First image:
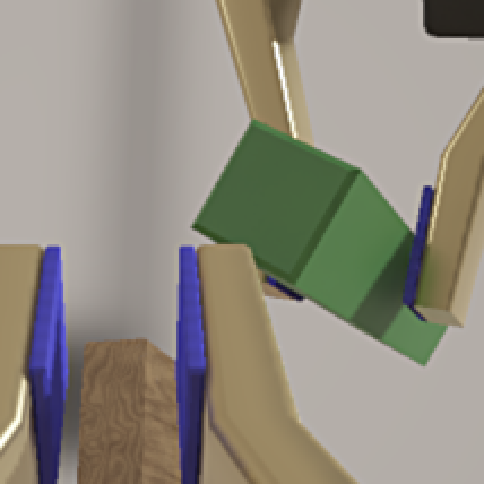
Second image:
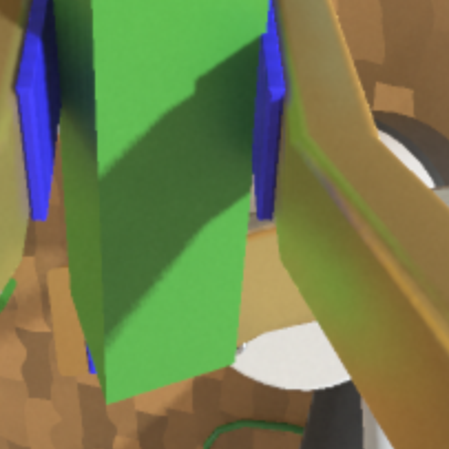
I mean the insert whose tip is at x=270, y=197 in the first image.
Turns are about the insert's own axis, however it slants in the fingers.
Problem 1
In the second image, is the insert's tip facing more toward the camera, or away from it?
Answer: Away
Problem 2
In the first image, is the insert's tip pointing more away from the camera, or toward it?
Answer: Toward
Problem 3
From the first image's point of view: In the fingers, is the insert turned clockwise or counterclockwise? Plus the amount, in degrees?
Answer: 20° clockwise
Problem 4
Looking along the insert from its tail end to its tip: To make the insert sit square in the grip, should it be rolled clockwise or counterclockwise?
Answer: Clockwise
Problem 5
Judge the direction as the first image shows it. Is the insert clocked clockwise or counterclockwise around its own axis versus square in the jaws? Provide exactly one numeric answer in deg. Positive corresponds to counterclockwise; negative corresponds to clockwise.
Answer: -20
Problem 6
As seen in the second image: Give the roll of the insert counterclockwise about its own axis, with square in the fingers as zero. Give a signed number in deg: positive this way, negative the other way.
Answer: 20
